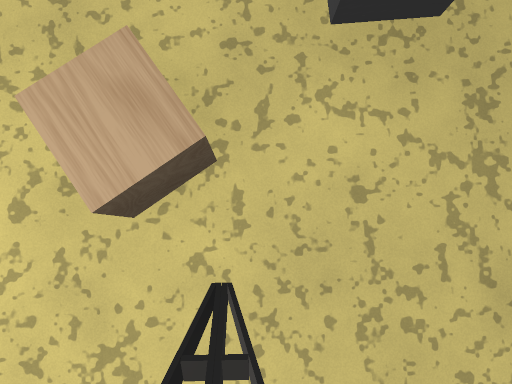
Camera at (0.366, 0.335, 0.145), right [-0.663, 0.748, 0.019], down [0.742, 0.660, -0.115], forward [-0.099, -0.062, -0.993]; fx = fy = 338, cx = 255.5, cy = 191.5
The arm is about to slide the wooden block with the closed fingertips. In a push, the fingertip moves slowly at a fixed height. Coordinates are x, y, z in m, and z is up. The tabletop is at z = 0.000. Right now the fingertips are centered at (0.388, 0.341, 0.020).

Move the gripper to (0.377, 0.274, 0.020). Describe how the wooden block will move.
It slides, and turns clockwise by about 30° (seen from above).
